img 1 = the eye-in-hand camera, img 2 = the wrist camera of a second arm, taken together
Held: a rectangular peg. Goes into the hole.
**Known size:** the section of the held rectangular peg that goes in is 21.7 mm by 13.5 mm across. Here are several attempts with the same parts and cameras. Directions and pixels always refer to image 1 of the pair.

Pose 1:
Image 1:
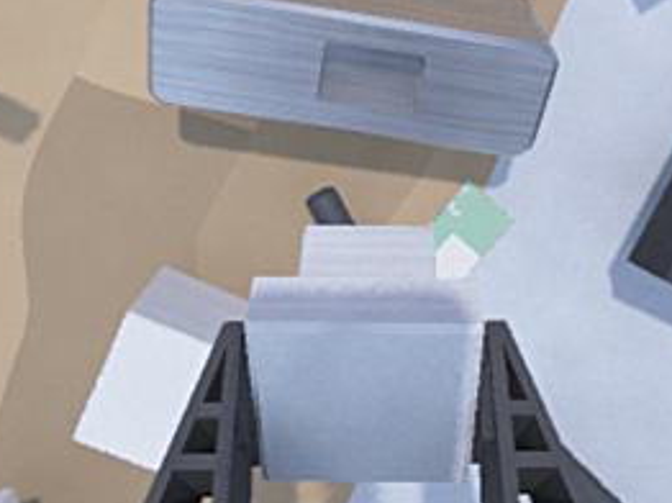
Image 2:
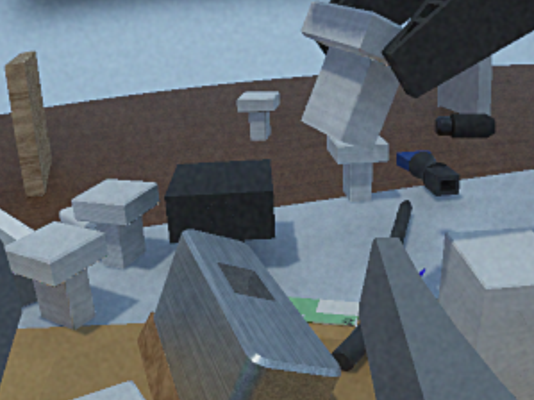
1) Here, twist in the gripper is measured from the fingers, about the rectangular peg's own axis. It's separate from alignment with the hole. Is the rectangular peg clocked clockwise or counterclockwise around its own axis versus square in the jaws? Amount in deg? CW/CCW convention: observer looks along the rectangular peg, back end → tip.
0°
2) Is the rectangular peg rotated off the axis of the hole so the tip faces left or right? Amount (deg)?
2° right
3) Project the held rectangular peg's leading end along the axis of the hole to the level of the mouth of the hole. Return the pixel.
(367, 125)

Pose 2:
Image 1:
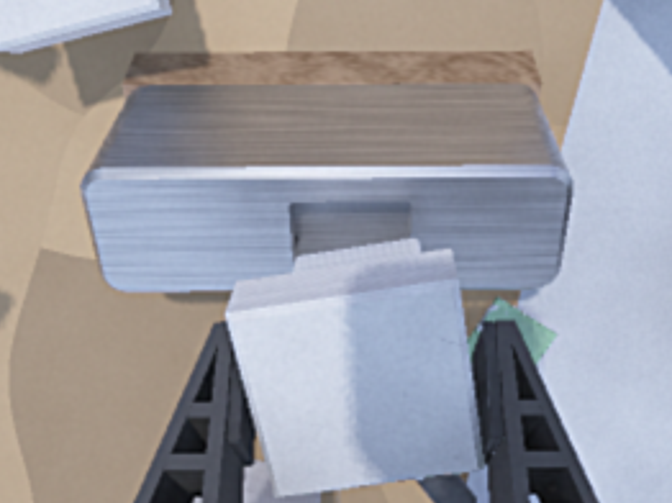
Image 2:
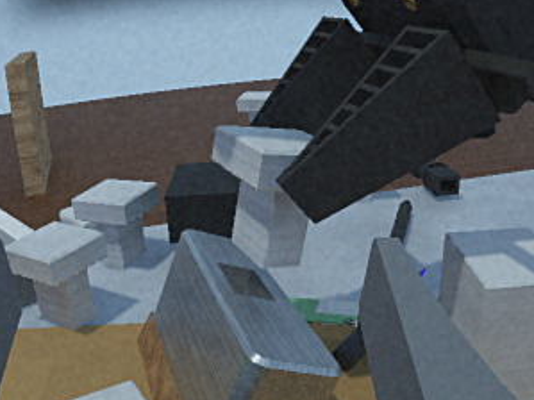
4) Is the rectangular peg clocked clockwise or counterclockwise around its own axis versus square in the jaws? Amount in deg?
9° counterclockwise
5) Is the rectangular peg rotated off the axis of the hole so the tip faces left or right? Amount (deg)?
1° right
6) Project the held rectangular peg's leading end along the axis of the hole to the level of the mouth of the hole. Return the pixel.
(362, 249)

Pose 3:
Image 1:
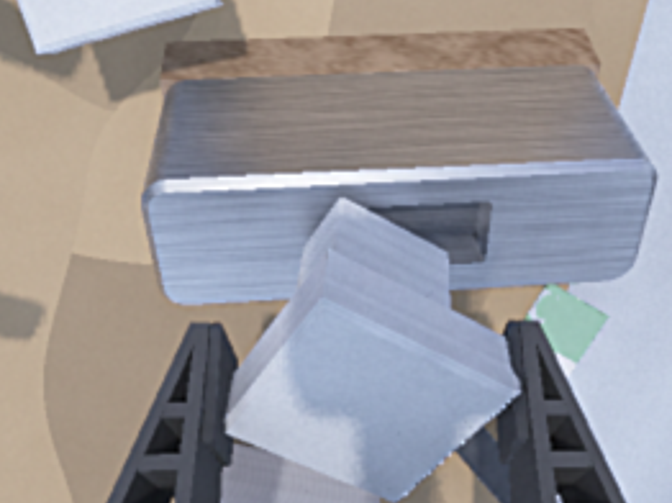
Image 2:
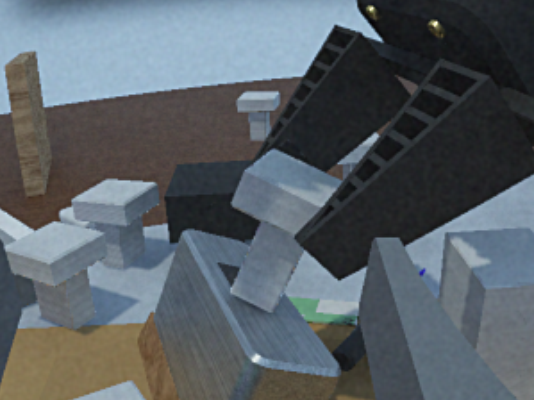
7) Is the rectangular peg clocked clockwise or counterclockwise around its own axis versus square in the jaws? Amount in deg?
32° clockwise
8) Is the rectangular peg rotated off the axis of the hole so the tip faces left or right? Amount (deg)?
8° right
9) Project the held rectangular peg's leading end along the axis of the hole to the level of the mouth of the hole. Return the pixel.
(374, 243)

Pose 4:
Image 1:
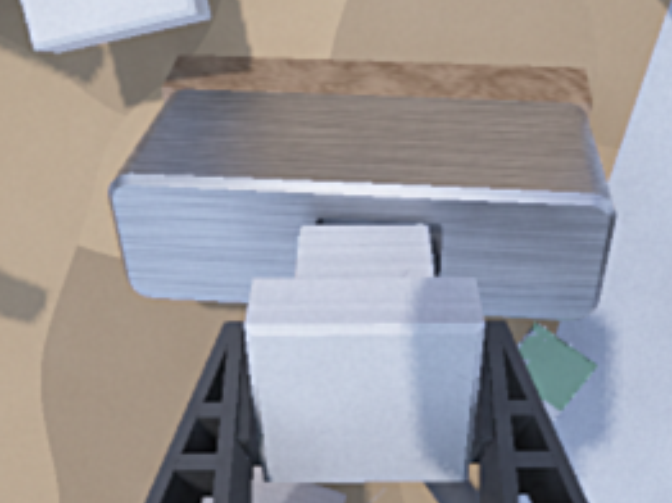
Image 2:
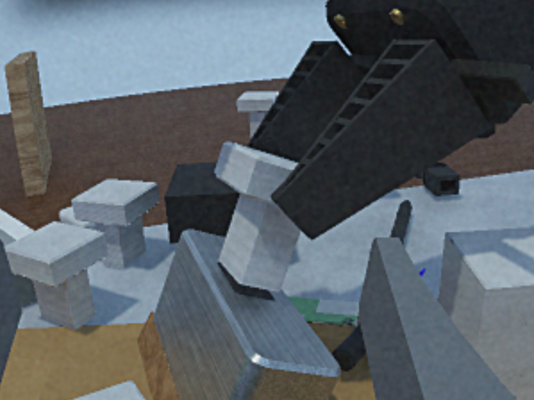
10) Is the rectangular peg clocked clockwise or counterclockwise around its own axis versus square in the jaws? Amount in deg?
0°
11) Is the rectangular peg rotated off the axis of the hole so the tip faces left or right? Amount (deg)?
5° left
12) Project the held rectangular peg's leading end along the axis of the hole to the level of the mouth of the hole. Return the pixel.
(366, 248)
